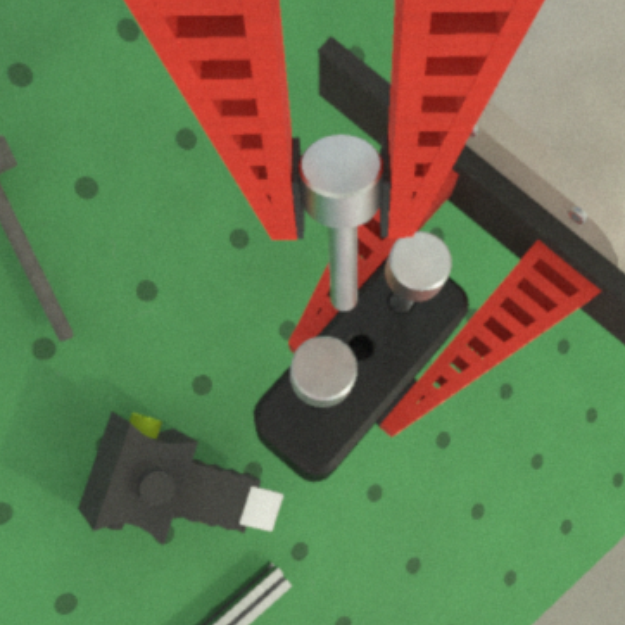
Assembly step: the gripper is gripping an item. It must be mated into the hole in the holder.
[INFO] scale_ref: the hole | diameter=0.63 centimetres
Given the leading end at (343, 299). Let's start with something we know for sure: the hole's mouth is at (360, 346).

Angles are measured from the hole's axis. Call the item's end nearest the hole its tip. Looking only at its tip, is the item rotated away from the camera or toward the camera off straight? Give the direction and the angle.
Toward the camera, 13°

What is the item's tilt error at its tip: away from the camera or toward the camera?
The tip is off by 13° toward the camera.

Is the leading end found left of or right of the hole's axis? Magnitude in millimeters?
Left, 7 mm

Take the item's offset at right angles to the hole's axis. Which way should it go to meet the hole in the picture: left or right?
Right

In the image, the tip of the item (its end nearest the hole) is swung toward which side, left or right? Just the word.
right

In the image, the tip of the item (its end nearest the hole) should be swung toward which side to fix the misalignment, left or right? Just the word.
left

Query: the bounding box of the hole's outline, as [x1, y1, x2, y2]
[347, 333, 373, 359]

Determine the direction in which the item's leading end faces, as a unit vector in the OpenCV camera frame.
[-0.01, 0.48, 0.88]

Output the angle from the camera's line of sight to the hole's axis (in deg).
16°

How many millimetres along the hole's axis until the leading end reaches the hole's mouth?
30 mm

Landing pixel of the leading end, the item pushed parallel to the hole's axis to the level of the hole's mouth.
(334, 338)
